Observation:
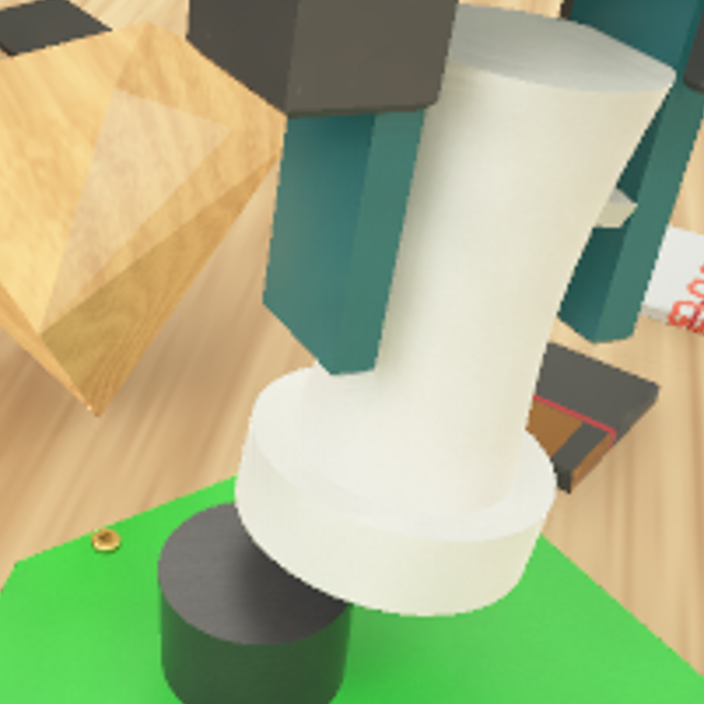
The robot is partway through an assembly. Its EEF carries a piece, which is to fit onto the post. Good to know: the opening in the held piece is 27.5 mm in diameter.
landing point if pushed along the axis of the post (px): x=374, y=543
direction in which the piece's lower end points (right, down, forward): [-0.12, 0.82, 0.56]

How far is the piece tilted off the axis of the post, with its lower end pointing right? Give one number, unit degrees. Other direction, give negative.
-8.7
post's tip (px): x=256, y=568
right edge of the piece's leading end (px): x=524, y=548

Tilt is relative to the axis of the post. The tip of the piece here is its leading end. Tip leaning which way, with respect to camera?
Toward the camera.

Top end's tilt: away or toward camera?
away
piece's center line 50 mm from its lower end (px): x=498, y=144
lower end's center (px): x=378, y=516
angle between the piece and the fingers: 4.6°

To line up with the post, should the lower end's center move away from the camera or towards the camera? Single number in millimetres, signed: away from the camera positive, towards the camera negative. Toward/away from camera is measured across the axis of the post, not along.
-6.7
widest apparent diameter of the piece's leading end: 299 px
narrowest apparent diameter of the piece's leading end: 167 px
